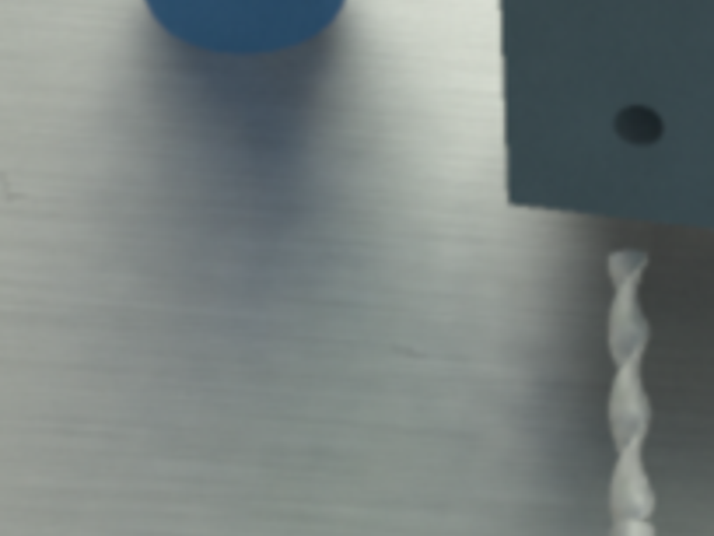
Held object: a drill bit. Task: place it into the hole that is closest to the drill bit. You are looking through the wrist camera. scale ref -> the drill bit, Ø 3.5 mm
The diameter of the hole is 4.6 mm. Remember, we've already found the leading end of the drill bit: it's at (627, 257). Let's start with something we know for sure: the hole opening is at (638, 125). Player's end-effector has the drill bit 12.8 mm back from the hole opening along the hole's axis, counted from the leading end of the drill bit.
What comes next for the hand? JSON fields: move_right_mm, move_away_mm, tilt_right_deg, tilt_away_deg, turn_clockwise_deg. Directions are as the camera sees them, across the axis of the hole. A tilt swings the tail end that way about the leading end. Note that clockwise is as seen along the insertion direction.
{"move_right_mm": -0.5, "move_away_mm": -3.3, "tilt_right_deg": -6, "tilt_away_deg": 1, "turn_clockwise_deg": 0}
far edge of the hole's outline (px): (636, 145)
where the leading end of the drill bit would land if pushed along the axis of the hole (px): (640, 154)
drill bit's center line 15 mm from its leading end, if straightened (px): (611, 390)
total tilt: 6°
